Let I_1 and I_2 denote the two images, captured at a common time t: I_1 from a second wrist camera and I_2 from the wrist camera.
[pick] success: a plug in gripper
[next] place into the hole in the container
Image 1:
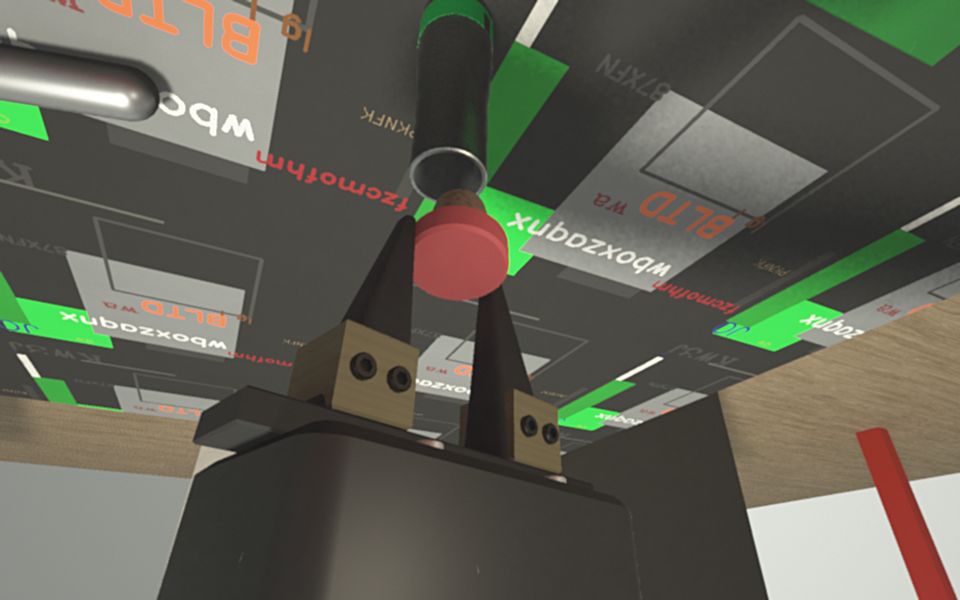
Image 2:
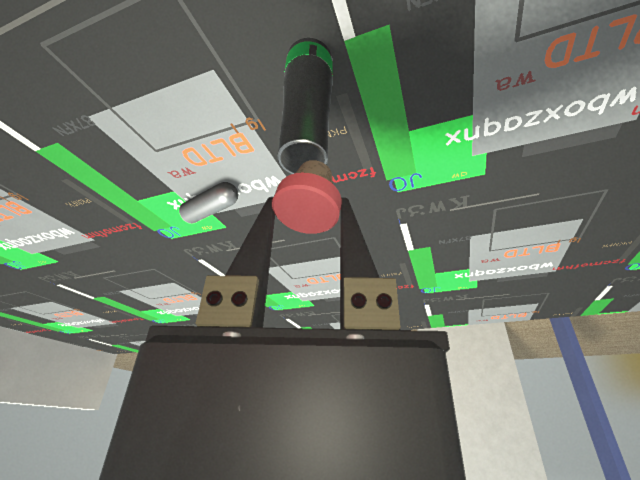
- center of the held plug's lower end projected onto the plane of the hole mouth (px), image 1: (460, 190)
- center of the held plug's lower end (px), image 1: (460, 210)
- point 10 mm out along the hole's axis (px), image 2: (301, 176)
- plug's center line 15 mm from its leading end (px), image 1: (458, 244)
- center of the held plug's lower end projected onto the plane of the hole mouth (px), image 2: (316, 161)
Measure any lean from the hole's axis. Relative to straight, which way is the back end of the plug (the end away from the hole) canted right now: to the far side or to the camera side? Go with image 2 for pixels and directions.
Camera side
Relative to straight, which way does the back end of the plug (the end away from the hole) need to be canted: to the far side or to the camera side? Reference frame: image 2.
Far side
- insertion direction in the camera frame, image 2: [0.01, -0.85, 0.53]
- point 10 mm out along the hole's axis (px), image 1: (446, 205)
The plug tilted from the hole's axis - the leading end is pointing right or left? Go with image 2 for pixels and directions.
right
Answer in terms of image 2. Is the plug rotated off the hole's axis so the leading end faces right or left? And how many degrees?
8.7° right
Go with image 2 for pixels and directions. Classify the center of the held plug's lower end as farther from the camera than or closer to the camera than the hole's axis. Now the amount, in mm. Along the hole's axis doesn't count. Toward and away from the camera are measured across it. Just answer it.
0.3 mm farther
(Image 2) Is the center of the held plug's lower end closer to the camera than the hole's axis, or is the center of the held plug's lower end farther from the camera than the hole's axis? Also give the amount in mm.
0.3 mm farther
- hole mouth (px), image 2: (302, 159)
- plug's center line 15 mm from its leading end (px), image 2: (309, 197)
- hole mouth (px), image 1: (447, 178)
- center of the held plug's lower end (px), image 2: (315, 174)
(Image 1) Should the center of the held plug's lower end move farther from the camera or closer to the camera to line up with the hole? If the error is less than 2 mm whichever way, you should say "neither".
closer
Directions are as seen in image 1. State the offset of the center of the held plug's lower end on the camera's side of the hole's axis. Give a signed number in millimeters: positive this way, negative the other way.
-4.6
